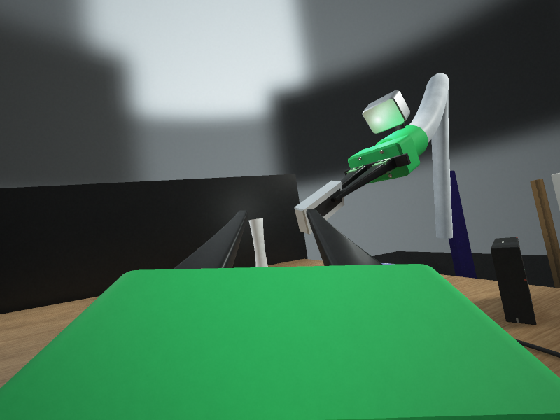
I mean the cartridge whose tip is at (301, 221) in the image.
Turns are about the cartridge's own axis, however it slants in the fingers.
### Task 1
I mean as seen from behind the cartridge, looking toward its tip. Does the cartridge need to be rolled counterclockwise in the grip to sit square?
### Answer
No
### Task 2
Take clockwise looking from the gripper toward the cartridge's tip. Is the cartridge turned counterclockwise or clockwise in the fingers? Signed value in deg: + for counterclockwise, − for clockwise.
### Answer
18
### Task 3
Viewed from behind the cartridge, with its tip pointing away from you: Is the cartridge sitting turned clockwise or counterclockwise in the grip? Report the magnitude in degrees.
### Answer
Counterclockwise, 18°
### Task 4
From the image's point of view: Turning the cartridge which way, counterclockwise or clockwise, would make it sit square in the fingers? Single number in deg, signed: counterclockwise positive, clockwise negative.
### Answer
18
